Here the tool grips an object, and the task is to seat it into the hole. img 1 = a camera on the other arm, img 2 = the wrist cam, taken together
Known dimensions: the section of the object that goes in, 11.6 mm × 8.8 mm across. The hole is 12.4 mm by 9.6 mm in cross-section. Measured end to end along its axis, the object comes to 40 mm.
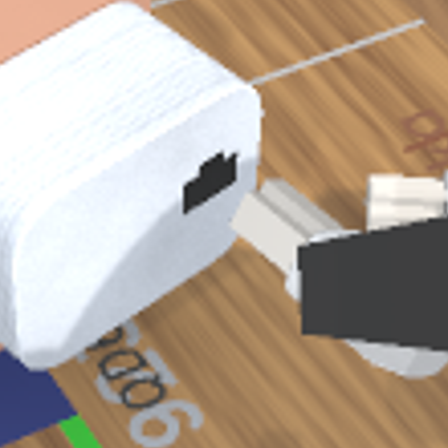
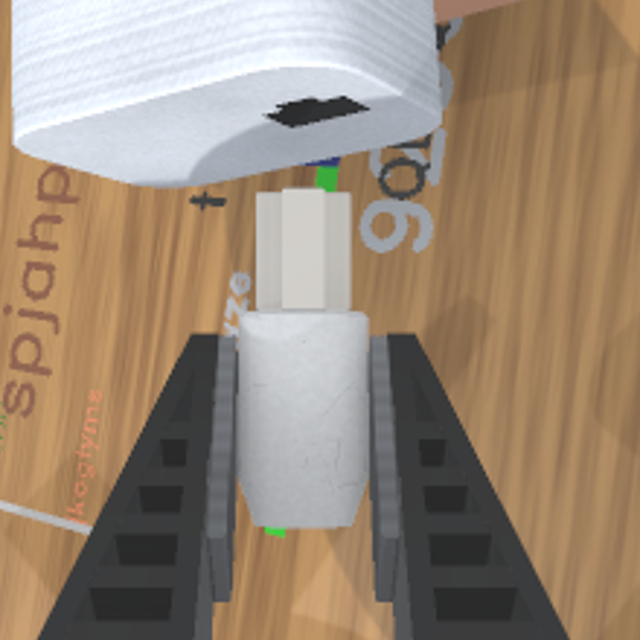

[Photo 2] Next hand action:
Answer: Swing the object's tail end 3° right, pivoting on its tip. Turn it 32° counterclockwise, as seen from its tail end. Shift the object 2 mm right and 3 mm to the far side. Then slide it straight in.
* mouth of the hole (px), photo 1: [210, 183]
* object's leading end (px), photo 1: [259, 207]
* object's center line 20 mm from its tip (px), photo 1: [343, 277]
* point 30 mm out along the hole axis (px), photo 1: [340, 281]
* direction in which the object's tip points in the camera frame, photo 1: [-0.66, -0.61, 0.44]
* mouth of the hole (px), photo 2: [316, 112]
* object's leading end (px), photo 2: [303, 197]
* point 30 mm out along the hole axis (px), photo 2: [329, 341]
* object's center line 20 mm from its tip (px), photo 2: [303, 355]
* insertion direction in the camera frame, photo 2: [-0.05, -0.98, 0.18]
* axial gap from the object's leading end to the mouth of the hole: 12 mm
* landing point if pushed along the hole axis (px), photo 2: [298, 107]
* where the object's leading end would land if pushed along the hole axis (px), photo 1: [208, 169]
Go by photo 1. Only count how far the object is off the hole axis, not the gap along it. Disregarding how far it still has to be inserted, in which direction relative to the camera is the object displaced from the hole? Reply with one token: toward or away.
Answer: toward
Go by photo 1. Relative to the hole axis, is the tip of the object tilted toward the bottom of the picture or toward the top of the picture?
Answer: up
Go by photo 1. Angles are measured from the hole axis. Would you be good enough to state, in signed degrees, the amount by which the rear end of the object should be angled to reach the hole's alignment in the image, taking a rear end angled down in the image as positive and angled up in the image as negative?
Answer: -2°
